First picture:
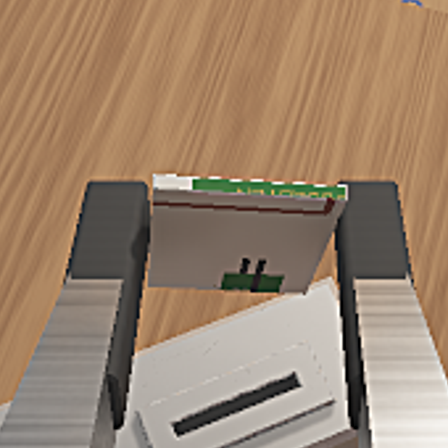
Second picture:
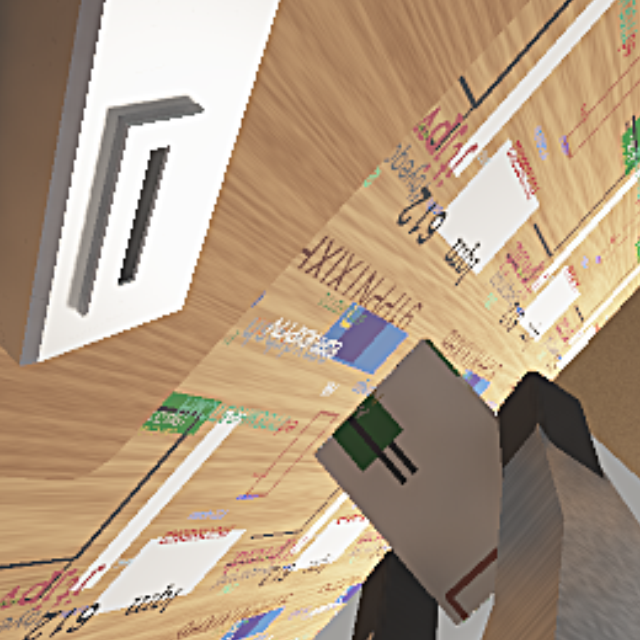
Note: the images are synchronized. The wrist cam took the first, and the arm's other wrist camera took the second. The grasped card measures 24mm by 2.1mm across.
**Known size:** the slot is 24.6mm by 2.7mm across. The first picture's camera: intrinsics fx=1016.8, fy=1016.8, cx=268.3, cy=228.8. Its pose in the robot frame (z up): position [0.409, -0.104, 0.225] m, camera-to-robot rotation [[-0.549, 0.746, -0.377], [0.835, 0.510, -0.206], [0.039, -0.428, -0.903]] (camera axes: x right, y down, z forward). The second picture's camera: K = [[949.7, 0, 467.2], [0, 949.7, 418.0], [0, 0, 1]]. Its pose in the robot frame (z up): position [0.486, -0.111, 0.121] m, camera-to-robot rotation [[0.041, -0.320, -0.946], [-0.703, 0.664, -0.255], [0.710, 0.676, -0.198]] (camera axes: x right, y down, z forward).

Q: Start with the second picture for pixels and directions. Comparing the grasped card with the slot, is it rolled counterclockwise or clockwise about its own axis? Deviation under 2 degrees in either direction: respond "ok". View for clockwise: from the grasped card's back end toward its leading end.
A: clockwise
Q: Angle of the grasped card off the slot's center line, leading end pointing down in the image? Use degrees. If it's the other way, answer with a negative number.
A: -4.7
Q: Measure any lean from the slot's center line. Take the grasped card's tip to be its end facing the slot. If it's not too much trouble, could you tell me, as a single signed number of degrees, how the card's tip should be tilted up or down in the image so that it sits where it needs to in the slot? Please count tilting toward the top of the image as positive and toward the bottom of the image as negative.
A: -4.7°
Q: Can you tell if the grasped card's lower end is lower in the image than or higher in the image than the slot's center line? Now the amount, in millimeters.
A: higher, 5 mm
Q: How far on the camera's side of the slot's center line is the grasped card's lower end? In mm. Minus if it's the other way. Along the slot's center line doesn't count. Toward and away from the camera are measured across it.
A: -6
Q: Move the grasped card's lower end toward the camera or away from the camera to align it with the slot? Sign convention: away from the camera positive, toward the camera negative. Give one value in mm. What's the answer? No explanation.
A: -6
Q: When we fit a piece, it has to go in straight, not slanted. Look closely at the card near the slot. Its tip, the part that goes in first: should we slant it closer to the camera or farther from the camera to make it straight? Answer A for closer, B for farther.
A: B
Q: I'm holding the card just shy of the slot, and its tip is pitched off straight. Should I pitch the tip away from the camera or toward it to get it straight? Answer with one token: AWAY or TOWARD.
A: AWAY
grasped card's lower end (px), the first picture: (227,284)
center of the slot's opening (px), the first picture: (236,404)
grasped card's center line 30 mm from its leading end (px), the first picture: (249,194)
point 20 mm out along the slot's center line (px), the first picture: (237,371)
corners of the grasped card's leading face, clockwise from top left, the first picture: (147,274), (305,282), (305,295), (147,287)
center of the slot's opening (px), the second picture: (142,219)
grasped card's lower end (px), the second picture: (368,397)
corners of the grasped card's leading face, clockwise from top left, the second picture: (421,337), (428,337), (319,452), (312,454)
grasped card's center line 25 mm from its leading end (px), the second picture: (485,532)
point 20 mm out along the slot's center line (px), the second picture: (235,311)
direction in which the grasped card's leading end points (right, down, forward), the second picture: [-0.65, -0.74, 0.17]
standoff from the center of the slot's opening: 40 mm
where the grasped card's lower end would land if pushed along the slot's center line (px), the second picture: (181,214)
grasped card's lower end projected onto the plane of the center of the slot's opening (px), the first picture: (226,366)
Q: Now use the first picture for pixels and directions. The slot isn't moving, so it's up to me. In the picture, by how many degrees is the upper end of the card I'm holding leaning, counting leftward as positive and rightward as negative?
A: -5.1°
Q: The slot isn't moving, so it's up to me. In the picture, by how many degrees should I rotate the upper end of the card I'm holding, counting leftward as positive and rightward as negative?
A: 5.1°
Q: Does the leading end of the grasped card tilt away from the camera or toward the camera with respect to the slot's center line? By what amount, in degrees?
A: 0.0 degrees
